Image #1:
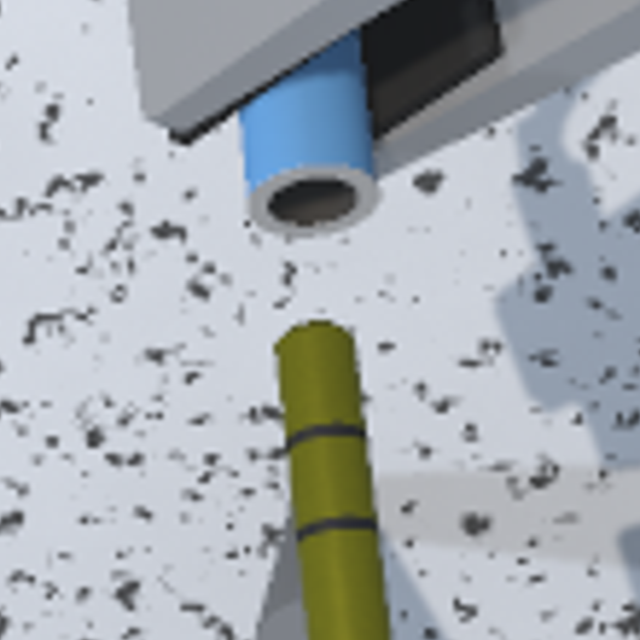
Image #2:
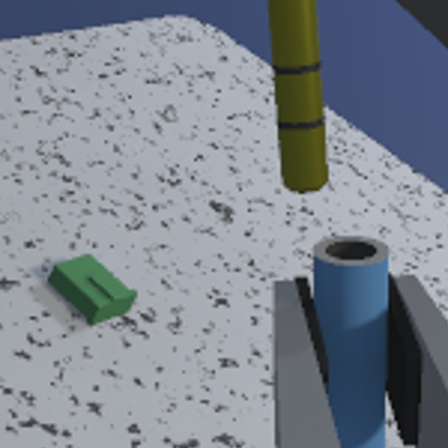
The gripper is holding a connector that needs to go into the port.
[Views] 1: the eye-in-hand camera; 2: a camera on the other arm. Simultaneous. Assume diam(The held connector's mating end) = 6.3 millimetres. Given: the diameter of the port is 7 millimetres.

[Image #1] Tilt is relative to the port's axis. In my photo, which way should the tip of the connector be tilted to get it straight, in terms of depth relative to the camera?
Away from the camera
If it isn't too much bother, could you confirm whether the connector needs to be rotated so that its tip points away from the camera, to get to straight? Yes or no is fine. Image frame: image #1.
Yes
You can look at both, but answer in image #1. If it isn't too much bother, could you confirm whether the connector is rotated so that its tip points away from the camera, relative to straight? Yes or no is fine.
No
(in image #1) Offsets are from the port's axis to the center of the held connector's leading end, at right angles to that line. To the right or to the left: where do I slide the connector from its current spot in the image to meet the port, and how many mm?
To the right, 1 mm
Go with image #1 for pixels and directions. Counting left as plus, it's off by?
1 mm
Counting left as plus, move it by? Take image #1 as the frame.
-1 mm
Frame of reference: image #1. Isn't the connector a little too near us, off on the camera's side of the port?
No
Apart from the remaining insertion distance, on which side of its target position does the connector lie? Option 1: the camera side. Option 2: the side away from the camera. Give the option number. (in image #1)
2
